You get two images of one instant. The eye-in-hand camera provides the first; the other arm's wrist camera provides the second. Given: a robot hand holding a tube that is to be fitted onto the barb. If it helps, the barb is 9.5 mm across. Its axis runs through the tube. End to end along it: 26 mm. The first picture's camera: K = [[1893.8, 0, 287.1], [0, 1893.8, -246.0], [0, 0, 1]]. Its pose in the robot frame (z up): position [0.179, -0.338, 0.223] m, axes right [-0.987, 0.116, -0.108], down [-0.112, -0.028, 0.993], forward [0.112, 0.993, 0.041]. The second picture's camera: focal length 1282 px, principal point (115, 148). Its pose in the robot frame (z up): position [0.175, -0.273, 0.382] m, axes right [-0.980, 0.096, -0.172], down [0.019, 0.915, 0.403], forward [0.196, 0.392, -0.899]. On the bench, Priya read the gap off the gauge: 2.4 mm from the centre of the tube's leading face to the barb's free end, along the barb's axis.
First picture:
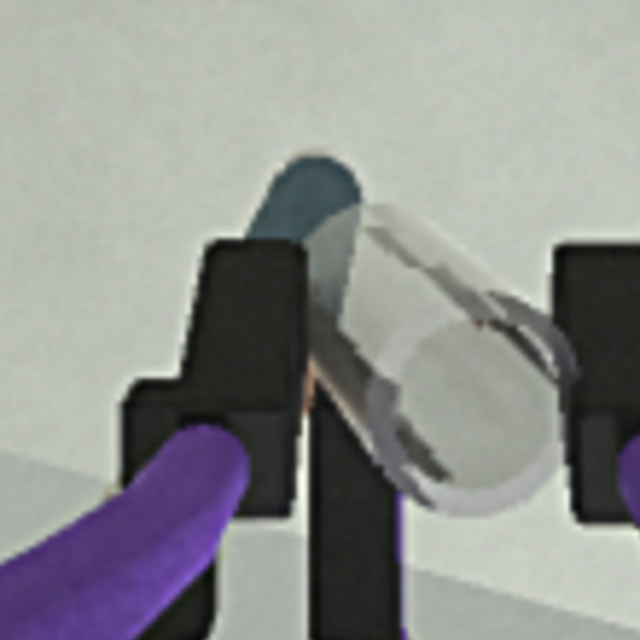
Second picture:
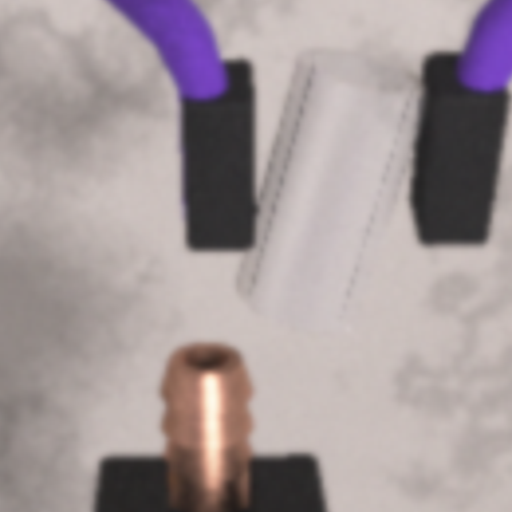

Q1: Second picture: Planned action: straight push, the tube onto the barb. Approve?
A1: No. Swing the tube's tail end 15 deg left and 2 deg away from the camera, pivoting on its leading end. Move the tube 9.2 mm left and 8.2 mm towards the camera. Then guide it straight on.
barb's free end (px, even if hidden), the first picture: (245, 396)
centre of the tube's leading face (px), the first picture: (374, 295)
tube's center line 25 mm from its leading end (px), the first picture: (472, 401)
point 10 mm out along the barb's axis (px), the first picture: (231, 435)
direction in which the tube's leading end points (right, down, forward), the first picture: [-0.19, 0.03, 0.98]
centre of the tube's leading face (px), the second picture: (296, 302)
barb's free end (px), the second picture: (205, 358)
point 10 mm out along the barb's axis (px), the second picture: (203, 264)
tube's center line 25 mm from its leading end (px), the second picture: (362, 77)
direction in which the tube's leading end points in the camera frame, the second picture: [-0.21, 0.91, 0.35]
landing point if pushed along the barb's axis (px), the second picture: (296, 323)
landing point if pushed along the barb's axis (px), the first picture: (375, 288)
